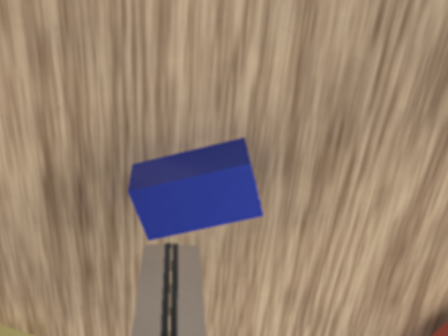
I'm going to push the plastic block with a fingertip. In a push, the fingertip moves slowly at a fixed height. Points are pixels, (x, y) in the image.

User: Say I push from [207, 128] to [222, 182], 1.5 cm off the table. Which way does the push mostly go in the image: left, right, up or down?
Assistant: down

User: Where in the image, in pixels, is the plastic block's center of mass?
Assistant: [196, 189]

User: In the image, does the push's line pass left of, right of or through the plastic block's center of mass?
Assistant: Right of it

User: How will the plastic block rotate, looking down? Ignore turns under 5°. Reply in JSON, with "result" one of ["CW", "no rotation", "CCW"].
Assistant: {"result": "CW"}
